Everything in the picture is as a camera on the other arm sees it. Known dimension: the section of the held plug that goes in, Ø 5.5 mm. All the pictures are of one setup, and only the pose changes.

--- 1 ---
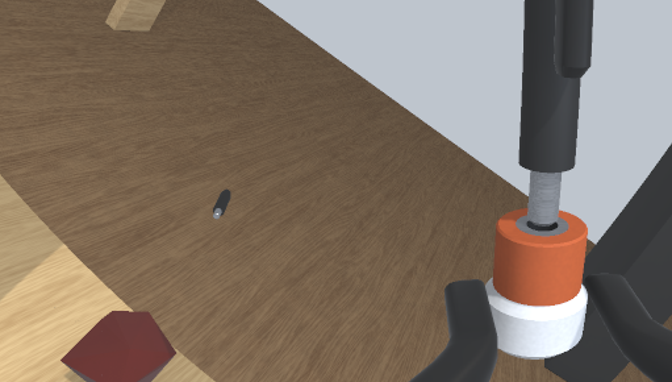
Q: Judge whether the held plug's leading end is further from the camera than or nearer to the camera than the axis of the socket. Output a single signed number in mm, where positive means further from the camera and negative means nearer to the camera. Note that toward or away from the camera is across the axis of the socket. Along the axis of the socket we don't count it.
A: 0.1
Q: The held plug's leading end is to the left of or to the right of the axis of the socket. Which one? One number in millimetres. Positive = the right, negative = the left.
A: 0.0
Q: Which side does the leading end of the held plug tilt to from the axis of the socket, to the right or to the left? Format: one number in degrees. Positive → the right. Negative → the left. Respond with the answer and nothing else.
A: 0

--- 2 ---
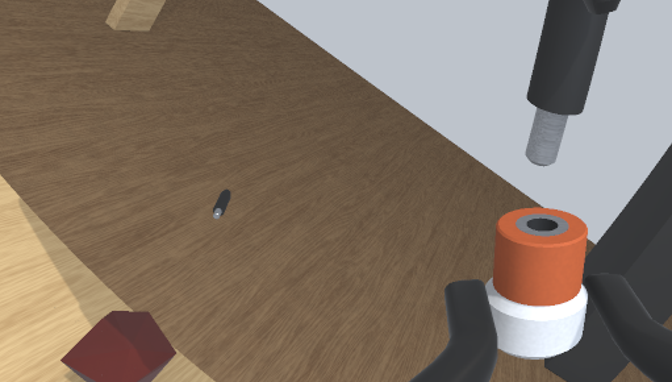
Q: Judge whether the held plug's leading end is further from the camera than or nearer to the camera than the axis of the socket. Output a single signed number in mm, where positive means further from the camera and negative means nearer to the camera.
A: 0.5
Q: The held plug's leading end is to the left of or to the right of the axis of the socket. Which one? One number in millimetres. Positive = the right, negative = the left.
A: -1.3
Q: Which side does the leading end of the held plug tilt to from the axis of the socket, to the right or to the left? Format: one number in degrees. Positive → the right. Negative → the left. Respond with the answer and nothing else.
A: -11

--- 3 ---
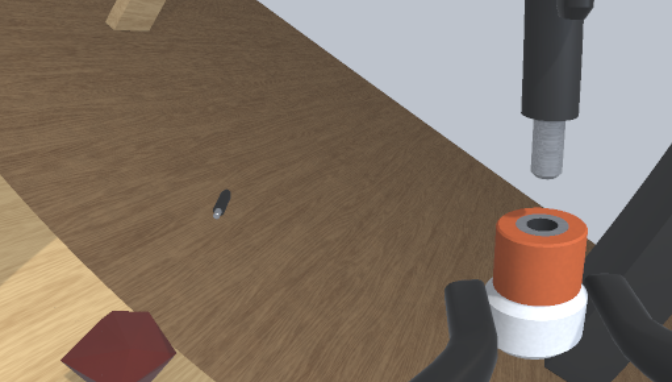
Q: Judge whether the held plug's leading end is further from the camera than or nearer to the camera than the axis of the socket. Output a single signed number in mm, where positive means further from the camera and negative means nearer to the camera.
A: 0.0
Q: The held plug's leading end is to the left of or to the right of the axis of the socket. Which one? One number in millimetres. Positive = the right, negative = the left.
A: 0.0
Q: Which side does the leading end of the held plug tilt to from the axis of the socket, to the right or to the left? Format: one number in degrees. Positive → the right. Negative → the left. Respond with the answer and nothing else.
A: 0

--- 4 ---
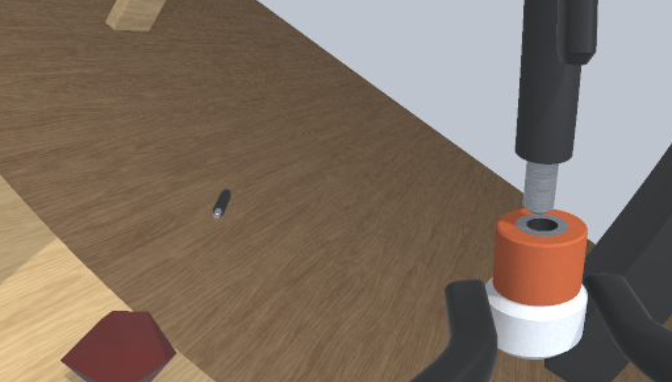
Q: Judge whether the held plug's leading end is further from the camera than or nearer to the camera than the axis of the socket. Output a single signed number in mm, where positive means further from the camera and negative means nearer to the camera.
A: -0.8
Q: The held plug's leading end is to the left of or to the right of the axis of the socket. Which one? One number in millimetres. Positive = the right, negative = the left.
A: -1.0
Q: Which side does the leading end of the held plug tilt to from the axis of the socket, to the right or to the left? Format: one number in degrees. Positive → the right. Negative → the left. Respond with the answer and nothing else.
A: -2

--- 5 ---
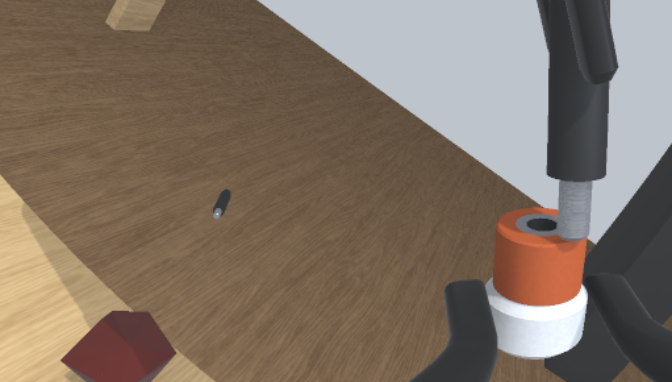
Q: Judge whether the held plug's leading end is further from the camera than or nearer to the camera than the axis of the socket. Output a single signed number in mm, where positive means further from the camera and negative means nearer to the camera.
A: -6.3
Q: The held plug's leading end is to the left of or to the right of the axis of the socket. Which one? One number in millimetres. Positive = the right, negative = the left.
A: 5.5
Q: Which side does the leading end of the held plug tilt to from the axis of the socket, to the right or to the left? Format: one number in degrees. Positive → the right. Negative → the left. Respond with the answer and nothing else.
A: 2

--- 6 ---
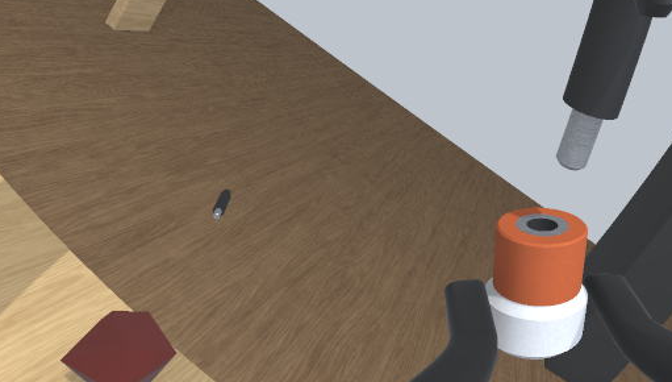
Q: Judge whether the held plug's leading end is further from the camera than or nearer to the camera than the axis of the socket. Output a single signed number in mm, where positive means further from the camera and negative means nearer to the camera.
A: -0.9
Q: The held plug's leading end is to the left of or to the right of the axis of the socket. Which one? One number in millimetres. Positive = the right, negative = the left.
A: 3.9
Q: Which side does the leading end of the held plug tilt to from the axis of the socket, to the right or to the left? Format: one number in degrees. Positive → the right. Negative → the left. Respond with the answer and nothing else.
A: -15

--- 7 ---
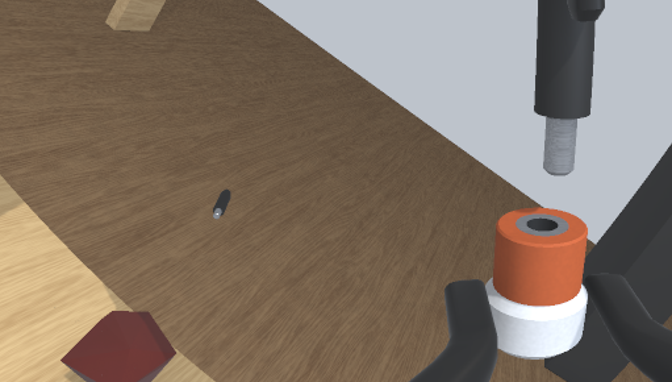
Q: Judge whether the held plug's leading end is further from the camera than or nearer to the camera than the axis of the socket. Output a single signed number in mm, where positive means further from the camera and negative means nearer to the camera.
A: 2.5
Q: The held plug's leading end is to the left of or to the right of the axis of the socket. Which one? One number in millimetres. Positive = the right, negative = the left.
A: 2.1
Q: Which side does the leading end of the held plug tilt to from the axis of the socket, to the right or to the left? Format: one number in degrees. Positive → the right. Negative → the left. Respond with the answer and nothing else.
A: 0
